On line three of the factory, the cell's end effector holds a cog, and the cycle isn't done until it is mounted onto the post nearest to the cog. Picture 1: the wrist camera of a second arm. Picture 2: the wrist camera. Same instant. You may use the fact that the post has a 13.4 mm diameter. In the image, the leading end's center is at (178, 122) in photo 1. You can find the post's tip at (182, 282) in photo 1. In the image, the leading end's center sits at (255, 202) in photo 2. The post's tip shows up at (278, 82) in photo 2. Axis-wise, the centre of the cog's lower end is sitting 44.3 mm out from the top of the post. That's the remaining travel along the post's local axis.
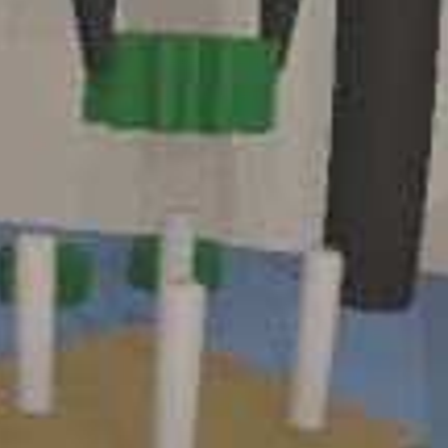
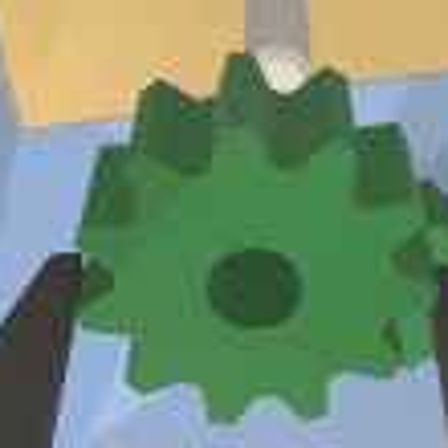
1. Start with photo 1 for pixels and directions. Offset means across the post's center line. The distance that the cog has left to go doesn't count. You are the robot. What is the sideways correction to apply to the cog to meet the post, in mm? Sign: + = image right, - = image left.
+3.4 mm

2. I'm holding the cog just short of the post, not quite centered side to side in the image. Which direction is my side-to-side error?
Leftward.
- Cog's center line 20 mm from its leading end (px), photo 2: (254, 275)
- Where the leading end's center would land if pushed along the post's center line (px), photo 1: (170, 283)
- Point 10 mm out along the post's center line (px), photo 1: (185, 247)
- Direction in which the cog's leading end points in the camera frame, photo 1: [-0.02, 0.93, 0.38]
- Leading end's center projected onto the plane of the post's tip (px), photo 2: (256, 81)
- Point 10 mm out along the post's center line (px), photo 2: (278, 106)
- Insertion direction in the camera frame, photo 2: [0.01, -0.45, 0.89]

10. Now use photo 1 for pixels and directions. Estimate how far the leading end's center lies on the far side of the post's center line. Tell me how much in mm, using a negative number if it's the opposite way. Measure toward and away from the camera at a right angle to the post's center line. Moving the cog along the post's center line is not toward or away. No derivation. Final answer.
-2.2

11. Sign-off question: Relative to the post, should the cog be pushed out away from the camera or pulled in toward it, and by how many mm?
Out away from the camera, 2.2 mm
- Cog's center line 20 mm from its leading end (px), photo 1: (181, 47)

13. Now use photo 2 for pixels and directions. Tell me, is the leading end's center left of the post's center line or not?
Yes
